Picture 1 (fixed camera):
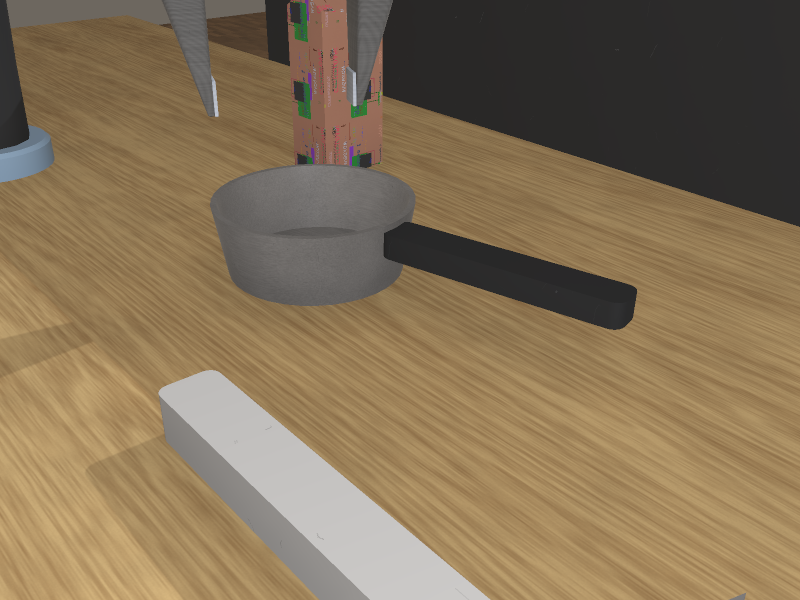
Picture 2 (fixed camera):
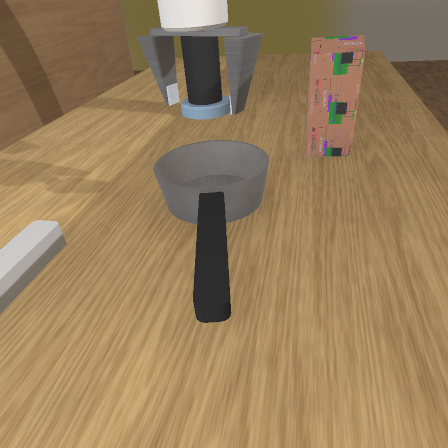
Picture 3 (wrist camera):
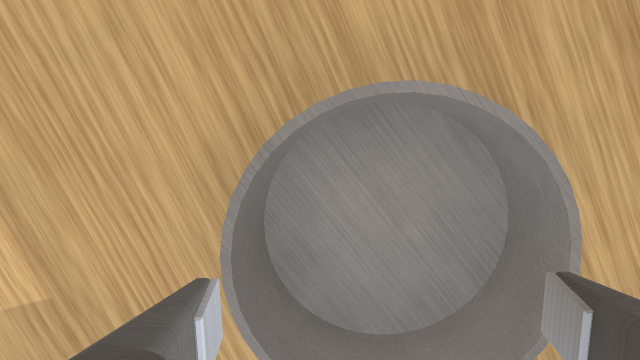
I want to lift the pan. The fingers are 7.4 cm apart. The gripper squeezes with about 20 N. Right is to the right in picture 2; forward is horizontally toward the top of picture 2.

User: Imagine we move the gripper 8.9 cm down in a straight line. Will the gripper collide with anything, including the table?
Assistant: Yes
